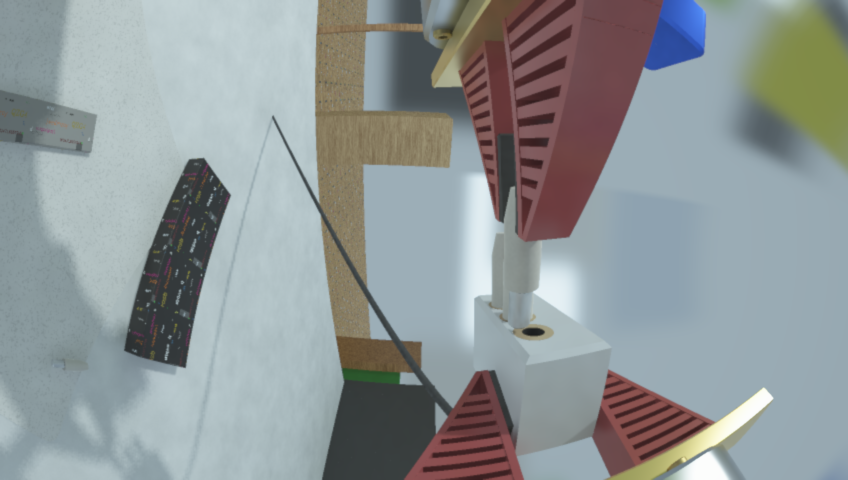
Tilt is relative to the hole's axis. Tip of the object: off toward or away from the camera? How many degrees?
Away, 10.7°

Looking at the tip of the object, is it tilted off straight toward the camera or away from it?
Away

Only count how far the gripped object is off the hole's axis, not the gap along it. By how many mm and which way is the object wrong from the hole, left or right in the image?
3.8 mm left

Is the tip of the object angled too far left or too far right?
Too far left

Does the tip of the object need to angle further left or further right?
Further right
